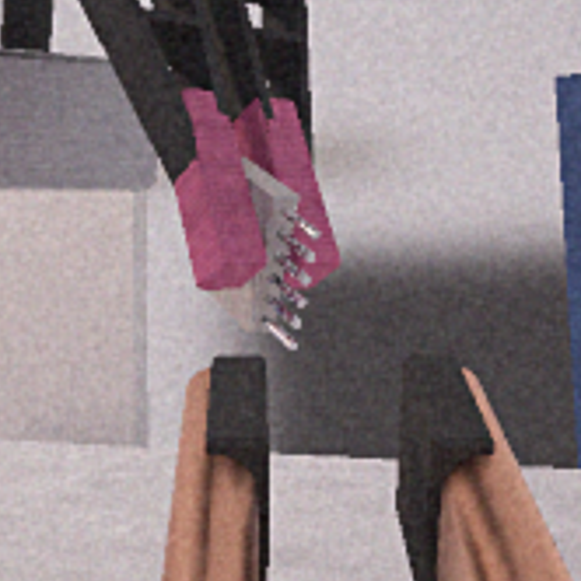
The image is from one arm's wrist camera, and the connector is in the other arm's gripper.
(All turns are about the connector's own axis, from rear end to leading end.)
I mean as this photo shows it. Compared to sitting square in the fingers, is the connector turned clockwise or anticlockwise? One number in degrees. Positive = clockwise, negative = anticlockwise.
-5
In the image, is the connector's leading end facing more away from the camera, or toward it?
toward
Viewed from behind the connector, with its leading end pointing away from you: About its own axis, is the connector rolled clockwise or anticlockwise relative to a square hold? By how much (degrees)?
5° clockwise
